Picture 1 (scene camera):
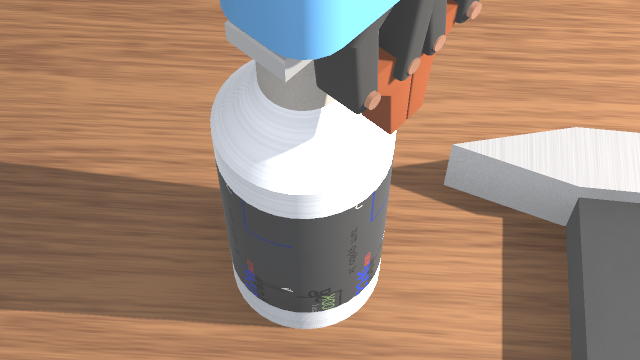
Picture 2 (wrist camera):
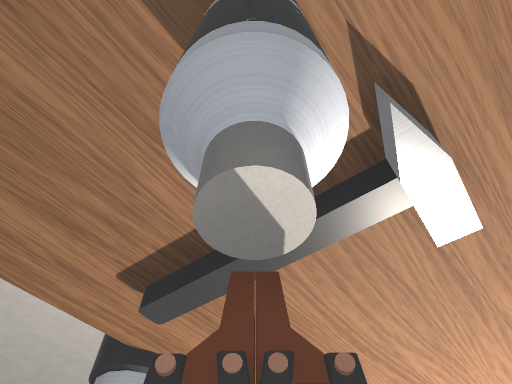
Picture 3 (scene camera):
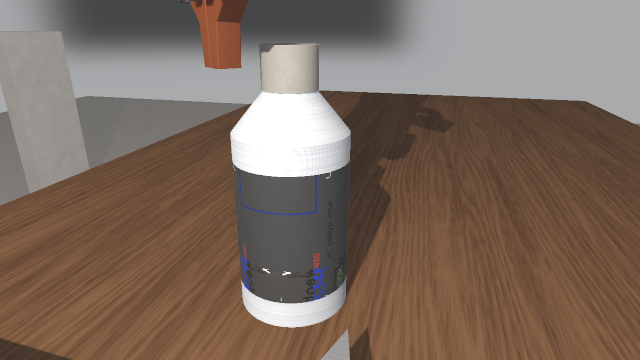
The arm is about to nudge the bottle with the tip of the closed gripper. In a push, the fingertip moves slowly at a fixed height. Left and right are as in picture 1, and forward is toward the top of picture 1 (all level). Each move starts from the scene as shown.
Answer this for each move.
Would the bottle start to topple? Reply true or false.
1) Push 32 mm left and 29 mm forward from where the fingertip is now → true
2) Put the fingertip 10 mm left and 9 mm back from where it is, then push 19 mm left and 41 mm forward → true
